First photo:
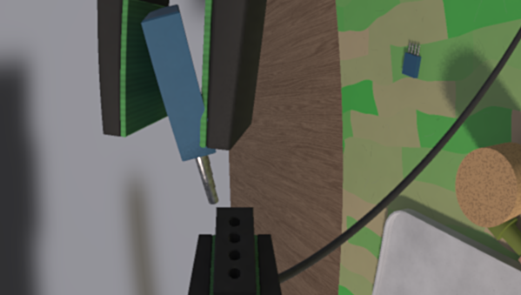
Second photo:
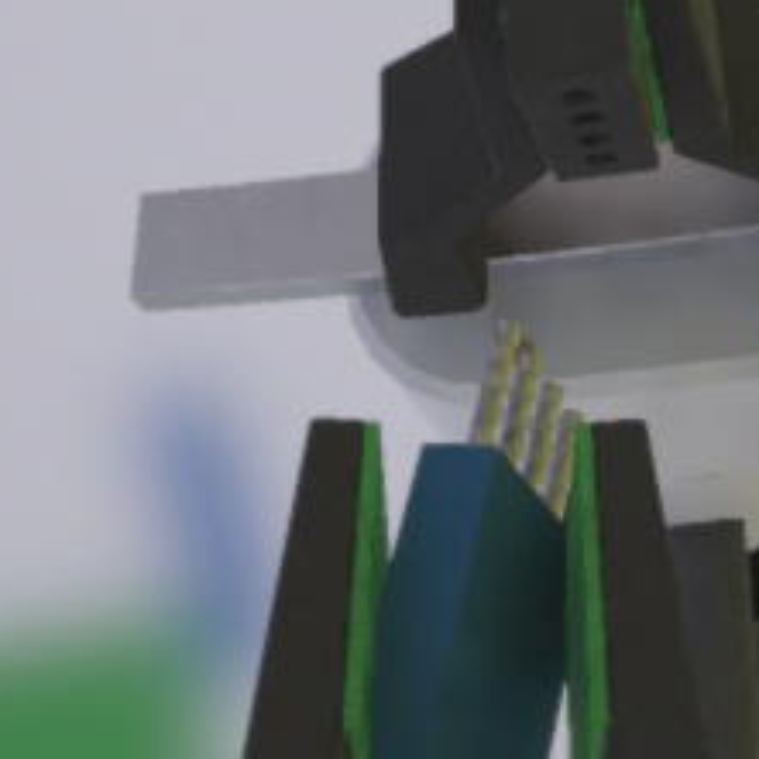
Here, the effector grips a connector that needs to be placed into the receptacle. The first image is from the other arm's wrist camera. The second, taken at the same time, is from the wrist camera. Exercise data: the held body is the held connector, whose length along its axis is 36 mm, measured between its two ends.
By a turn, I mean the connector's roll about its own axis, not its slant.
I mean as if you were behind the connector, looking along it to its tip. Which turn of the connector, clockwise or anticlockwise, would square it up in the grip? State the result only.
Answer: clockwise
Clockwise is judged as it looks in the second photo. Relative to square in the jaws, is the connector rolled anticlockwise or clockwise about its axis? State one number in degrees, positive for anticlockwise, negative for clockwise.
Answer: 23
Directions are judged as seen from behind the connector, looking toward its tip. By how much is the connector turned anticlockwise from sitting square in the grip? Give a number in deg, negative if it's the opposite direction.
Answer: 23
